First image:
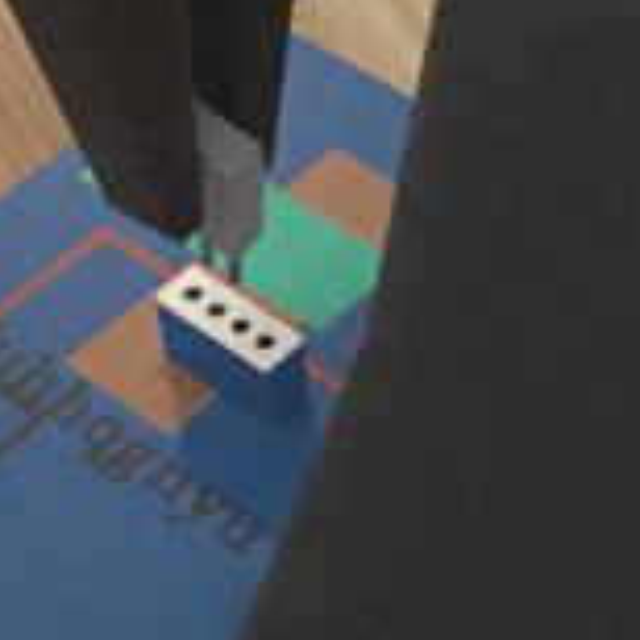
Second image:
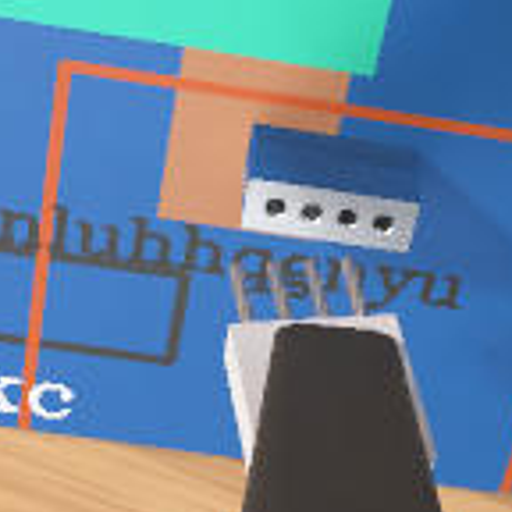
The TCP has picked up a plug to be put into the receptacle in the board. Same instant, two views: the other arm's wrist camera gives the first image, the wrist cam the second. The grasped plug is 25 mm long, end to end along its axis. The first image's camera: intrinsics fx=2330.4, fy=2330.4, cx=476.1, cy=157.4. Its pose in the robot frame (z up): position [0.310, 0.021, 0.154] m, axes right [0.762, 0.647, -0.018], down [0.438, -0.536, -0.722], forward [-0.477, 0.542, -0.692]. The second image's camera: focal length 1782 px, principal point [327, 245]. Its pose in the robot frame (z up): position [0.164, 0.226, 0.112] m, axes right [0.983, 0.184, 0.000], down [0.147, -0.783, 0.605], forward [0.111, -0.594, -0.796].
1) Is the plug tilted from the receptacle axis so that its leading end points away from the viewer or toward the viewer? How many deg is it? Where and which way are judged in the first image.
Away, 14°
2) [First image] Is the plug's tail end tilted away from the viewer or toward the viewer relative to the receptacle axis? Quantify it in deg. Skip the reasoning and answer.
Toward, 14°
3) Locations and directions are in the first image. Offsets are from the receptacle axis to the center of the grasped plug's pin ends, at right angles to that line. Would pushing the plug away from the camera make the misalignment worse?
Yes
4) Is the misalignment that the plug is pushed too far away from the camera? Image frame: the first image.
Yes
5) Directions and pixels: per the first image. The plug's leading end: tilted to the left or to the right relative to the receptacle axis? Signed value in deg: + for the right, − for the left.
-3
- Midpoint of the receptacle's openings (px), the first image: [228, 317]
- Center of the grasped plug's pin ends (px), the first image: [194, 251]
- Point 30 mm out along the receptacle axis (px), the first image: [199, 105]
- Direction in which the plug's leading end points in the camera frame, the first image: [-0.07, 0.54, 0.84]
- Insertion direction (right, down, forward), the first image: [0.02, 0.72, 0.69]
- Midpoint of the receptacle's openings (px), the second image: [329, 216]
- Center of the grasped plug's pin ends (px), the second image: [291, 264]
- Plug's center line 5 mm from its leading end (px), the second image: [301, 304]
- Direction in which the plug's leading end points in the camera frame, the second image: [-0.19, -0.71, 0.67]
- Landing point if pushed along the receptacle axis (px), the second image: [293, 213]
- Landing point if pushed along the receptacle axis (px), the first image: [202, 303]
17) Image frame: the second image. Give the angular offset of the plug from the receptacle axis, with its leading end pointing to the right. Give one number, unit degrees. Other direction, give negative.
-11
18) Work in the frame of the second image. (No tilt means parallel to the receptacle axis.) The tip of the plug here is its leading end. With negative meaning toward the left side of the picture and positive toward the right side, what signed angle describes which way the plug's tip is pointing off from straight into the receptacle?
-11°
